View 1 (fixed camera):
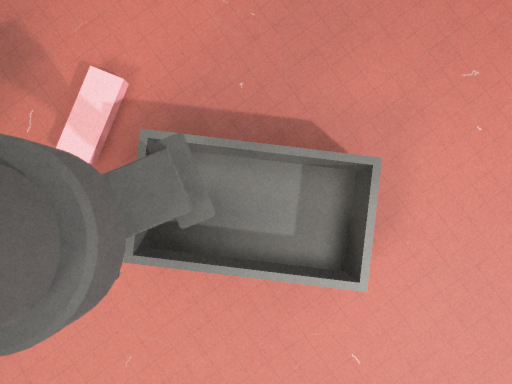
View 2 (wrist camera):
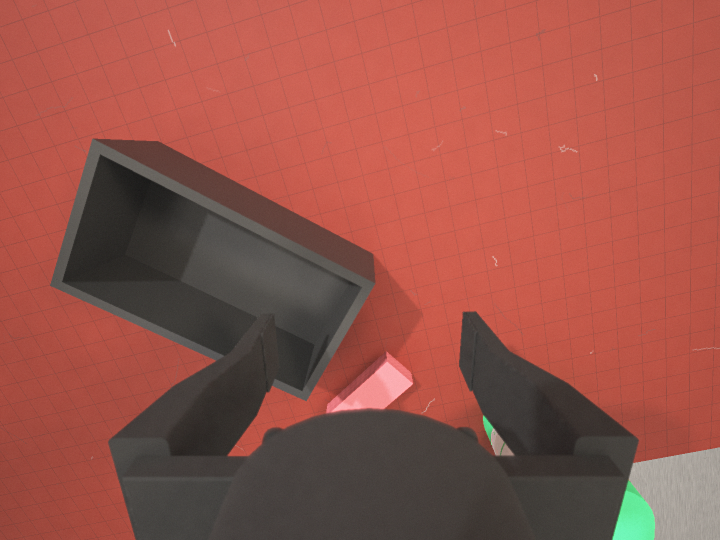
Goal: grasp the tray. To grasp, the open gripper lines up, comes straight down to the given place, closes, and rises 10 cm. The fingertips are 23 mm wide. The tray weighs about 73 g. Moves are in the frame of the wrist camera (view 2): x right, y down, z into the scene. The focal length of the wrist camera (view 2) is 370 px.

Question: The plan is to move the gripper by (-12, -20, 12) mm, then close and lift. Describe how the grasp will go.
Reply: It's held firmly, and lifts cleanly.

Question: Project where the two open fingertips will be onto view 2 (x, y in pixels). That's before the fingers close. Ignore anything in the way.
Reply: (255, 287) and (424, 285)

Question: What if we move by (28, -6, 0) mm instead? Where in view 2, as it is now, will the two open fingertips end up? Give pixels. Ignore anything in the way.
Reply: (348, 325) and (533, 323)

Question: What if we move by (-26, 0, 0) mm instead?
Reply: (210, 340) and (392, 339)

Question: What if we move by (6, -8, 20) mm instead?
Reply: (300, 314) and (462, 313)

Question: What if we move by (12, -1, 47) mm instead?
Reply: (322, 321) and (460, 320)

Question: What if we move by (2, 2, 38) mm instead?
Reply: (298, 329) and (443, 328)

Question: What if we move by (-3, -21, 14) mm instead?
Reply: (276, 284) and (443, 283)

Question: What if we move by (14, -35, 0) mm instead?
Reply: (313, 250) and (497, 248)
